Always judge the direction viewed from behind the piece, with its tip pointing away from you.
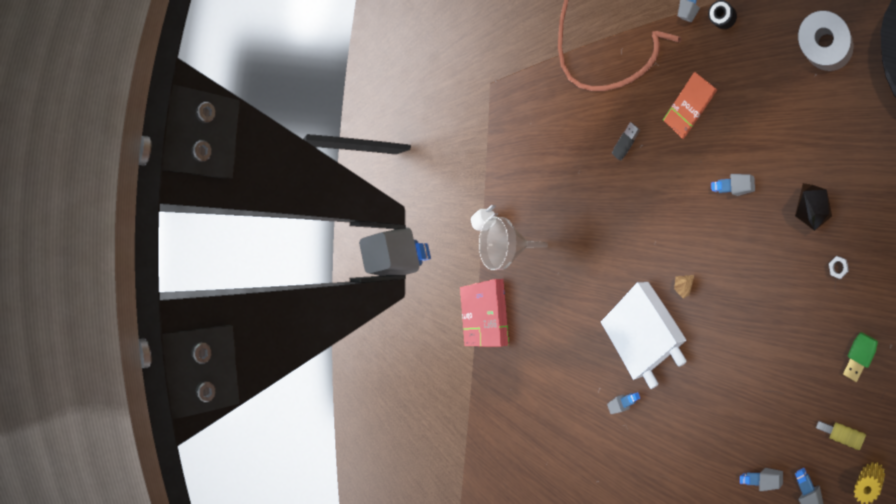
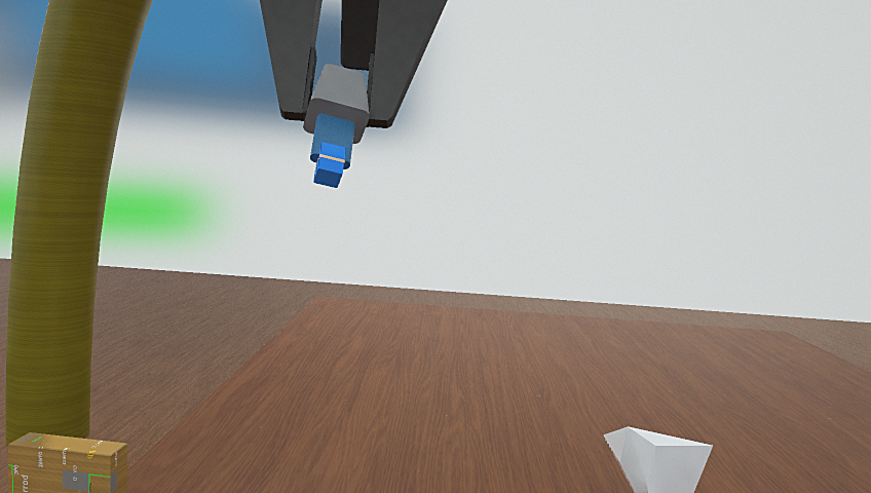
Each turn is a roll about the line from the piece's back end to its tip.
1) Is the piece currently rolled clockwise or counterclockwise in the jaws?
counterclockwise
